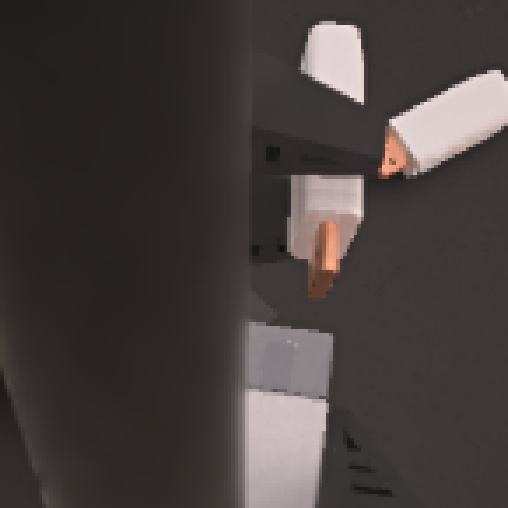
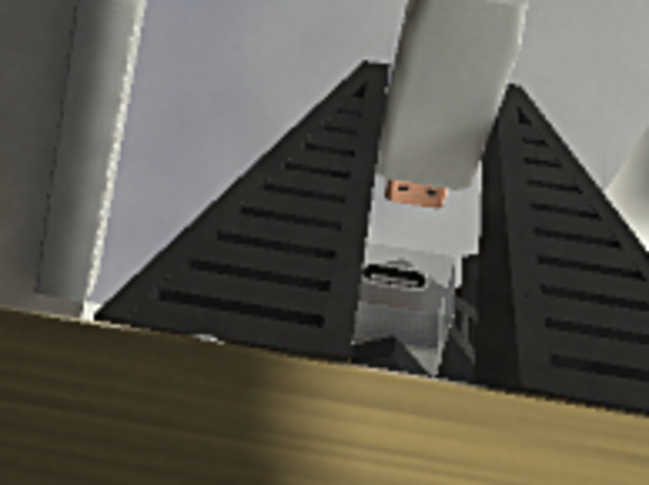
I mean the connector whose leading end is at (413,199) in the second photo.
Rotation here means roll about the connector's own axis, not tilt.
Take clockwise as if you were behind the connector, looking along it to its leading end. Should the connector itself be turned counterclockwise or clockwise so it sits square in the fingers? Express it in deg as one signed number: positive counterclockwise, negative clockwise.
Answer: -2

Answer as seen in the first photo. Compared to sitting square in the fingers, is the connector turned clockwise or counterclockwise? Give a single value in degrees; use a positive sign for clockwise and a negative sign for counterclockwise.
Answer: 2
